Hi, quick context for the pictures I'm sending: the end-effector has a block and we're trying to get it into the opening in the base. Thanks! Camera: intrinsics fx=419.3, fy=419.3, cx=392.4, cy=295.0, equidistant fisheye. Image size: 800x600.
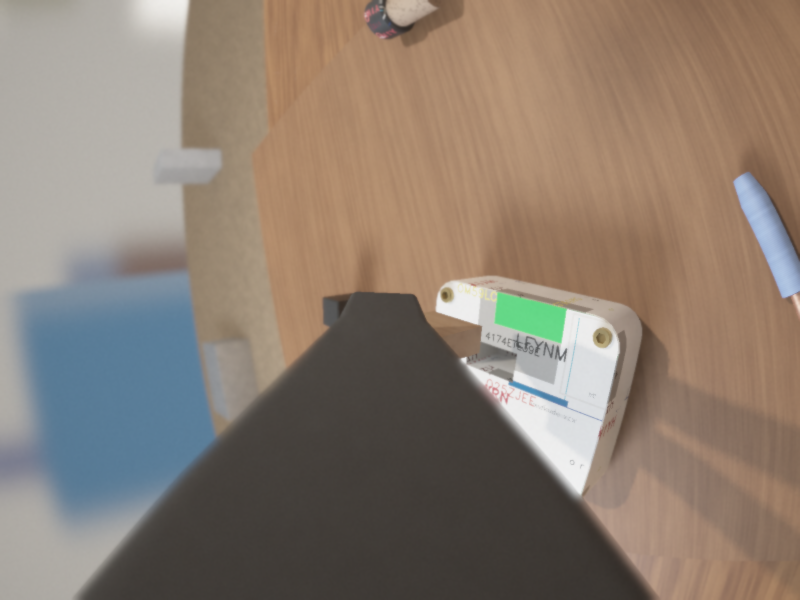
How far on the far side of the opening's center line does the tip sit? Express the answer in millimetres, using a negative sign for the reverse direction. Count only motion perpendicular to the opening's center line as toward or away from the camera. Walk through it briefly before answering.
Tip at (456, 330), opening at (490, 359)
Gap along the axis ≈ 24.9 mm
Pushed straight in, it lands at (507, 316)
Its miss has a component of 29.7 px towards the camera
Scale that way ≈ 2.44 px/mm
Offset = 29.7 / 2.44 = 12.2 mm
Answer: -12.2
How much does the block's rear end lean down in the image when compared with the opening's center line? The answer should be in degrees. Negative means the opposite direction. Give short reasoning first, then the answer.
Tip at (456, 330)
10 mm back along its center line: (430, 337)
If it were straight, that would be at (430, 337)
The difference has a component of 0.1 px up in the image
At about 3.91 px/mm, that's 0.1 / 3.91 = 0.0 mm
Its rear end leans asin(0.0 / 10) = 0° that way
Answer: 0
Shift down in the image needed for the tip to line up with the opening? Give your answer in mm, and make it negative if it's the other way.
11.3
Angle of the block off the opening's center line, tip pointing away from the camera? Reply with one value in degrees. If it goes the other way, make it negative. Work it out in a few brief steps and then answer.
If it were straight, the block would be seen about 43° from end-on
It's seen about 43° from end-on
Its rear end leans 43 - 43 = 0°
Answer: 0
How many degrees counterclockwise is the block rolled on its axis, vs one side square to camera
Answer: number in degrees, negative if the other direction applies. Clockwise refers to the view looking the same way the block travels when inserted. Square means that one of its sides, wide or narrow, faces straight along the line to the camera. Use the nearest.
-26
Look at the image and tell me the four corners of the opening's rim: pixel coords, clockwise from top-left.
(468, 337), (517, 353), (512, 383), (465, 364)
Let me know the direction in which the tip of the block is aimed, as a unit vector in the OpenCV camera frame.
[0.76, -0.12, 0.64]
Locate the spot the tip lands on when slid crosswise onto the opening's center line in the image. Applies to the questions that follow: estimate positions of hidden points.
(438, 378)
